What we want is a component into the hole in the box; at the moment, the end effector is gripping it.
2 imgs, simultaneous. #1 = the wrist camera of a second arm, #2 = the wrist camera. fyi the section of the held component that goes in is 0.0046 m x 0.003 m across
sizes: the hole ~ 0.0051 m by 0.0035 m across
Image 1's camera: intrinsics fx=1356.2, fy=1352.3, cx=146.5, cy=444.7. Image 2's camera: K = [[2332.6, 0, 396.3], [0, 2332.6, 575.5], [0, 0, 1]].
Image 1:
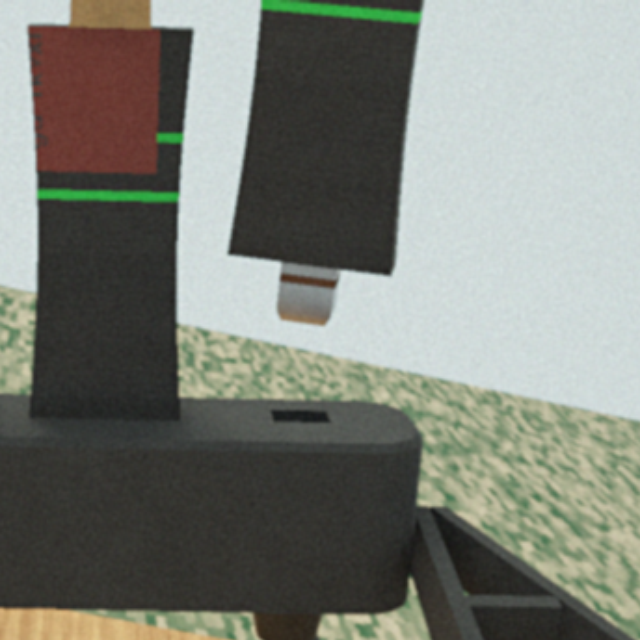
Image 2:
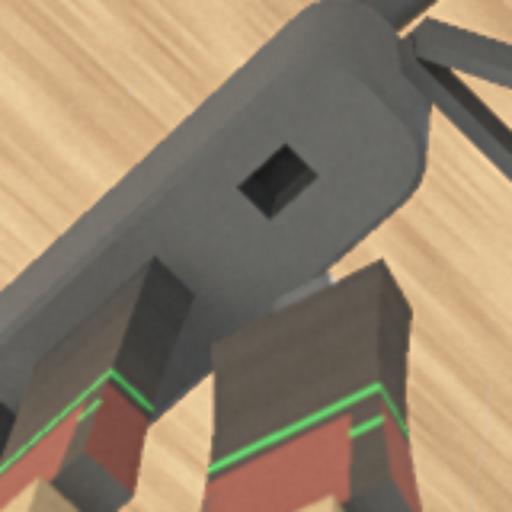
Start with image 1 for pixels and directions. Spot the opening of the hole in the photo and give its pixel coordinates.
(300, 416)
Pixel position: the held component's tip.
(304, 319)
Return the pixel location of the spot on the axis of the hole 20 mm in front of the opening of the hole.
(315, 194)
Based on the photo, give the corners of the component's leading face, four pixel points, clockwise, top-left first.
(285, 313), (328, 319), (324, 326), (280, 320)
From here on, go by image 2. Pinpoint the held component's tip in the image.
(312, 298)
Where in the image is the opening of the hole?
(277, 182)
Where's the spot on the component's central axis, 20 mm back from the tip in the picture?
(309, 419)
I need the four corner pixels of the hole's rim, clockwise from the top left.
(236, 187), (285, 142), (319, 176), (269, 221)
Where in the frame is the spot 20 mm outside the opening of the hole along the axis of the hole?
(251, 285)
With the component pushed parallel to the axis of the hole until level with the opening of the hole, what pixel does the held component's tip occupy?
(322, 245)
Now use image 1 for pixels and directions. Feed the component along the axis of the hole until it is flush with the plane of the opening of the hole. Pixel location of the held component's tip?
(296, 437)
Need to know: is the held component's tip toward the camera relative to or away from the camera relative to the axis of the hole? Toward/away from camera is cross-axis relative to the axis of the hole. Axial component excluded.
toward
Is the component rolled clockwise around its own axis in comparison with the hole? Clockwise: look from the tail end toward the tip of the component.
yes
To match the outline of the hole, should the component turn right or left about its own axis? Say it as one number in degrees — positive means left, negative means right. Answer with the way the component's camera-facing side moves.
-15
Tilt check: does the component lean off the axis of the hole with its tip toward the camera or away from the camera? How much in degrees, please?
2° away
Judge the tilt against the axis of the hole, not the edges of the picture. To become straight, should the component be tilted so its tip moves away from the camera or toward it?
It should be tilted so its tip moves toward the camera.
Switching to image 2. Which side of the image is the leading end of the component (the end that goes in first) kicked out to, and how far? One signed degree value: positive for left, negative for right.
3°
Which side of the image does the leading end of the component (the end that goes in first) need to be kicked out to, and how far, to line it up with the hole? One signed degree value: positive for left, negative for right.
-3°
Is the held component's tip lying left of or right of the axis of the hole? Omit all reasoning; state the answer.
right
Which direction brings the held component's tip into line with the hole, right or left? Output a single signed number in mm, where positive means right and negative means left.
-4.2
